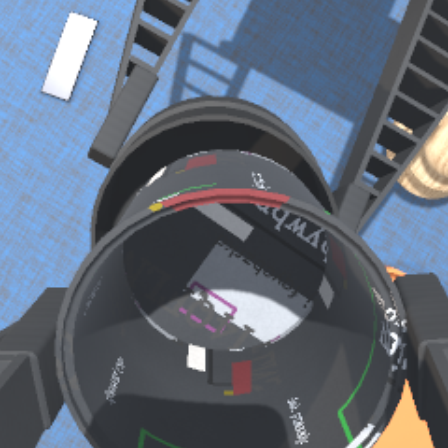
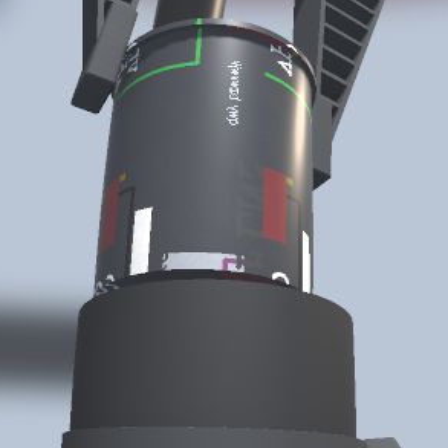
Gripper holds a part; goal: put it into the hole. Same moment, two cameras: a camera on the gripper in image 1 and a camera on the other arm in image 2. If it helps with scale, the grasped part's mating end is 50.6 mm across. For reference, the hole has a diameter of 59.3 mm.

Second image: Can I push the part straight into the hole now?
Yes. It's lined up and straight, so guide it straight in.

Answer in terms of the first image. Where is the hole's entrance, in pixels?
[215, 241]

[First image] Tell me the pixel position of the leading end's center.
[225, 254]

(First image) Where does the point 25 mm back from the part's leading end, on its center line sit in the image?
[227, 288]

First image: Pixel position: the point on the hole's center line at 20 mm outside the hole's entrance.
[215, 264]

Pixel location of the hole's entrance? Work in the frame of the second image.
[215, 327]

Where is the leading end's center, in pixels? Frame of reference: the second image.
[203, 309]

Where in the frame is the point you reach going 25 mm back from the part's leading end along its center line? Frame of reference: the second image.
[206, 211]

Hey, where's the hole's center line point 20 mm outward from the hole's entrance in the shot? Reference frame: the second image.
[218, 246]

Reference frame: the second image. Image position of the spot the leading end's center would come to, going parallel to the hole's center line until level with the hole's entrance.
[202, 328]

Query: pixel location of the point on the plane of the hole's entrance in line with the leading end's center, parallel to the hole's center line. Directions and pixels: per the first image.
[224, 249]
